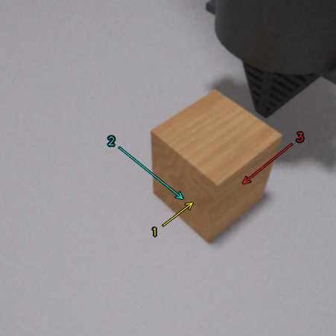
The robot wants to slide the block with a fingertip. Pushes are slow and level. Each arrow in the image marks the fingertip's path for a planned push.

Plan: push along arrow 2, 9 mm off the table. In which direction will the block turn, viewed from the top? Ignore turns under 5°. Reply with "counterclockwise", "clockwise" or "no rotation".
counterclockwise
